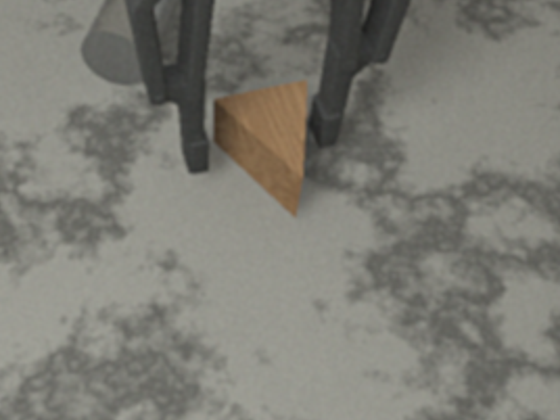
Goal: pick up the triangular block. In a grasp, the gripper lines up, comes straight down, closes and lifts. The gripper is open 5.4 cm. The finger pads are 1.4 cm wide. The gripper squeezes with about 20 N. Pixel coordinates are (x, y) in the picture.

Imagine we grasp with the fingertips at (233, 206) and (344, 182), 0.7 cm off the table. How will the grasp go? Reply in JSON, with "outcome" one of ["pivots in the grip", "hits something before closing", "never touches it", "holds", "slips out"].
{"outcome": "holds"}
